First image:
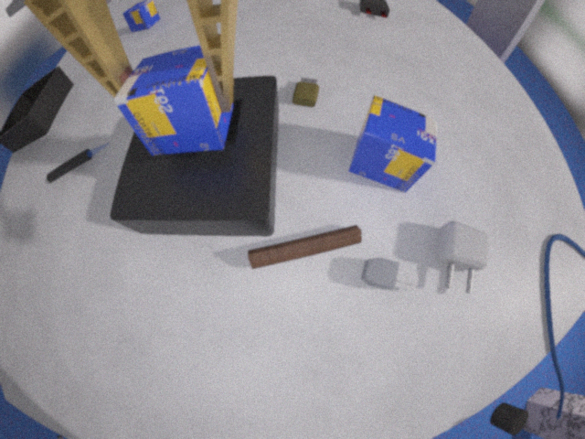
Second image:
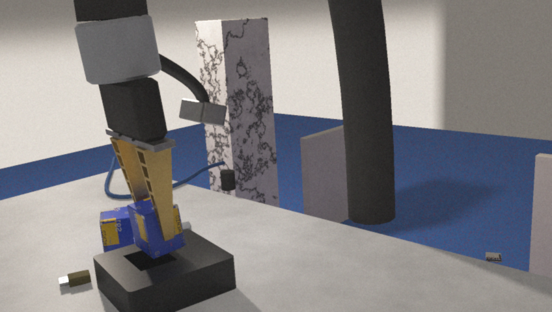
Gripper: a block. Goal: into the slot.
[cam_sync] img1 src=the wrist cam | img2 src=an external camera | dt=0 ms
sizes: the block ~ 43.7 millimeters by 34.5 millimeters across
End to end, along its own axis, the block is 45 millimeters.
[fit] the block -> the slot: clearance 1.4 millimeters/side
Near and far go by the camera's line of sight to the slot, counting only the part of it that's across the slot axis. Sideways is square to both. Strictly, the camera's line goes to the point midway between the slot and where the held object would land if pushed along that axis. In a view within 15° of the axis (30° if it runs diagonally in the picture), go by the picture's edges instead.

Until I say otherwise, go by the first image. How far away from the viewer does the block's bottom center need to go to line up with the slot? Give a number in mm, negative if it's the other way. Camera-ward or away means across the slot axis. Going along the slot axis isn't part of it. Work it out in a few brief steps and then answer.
The first image: bottom at (193, 129), slot at (203, 122)
The second image: bottom at (160, 246), slot at (149, 257)
Let g be the gap along the axis, d the offset away from the first image's camera, and s the offset to the right in the first image
s ≈ -7.5 mm
In the first image it looks -0.7 mm out along the axis: 0.72 g + 0.7 d + 0.02 s = -0.7
In the second image it looks 9.1 mm out along the axis: 0.92 g - 0.31 d + 0.24 s = 9.1
Solving: g = 8.6 mm, d = -9.6 mm
Answer: 9.6

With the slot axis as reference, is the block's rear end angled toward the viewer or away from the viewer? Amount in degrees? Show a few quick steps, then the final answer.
If it were straight, the block would be seen about 46° from end-on
It's seen about 49° from end-on
Its rear end leans 49 - 46 = 3° away from the viewer, so its bottom points toward the viewer
Answer: 3° away

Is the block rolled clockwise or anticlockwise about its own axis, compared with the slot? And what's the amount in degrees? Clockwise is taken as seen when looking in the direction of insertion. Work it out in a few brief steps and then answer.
Across its bottom, its midline runs from (162, 133) to (227, 126)
Matched to the slot, that would run from (162, 133) to (227, 126)
So it's rolled about 0°
Answer: 0°
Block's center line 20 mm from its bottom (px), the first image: (181, 104)
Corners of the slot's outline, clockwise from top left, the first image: (178, 106), (242, 99), (235, 144), (164, 150)
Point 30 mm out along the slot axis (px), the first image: (187, 89)
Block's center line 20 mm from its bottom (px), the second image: (156, 228)
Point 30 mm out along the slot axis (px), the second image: (146, 229)
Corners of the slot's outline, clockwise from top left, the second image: (122, 255), (157, 245), (177, 259), (140, 271)
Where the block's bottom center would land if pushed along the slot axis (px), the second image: (161, 254)
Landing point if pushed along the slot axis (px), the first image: (197, 138)

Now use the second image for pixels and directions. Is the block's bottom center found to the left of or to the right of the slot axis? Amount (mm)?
11.8 mm right
